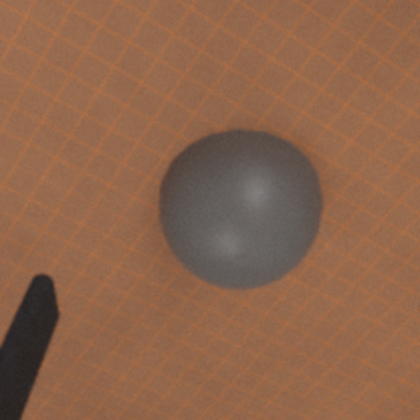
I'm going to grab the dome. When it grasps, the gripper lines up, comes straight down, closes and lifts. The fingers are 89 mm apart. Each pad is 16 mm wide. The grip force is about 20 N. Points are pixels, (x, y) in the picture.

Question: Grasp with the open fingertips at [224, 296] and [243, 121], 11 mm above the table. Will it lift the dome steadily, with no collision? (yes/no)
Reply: yes
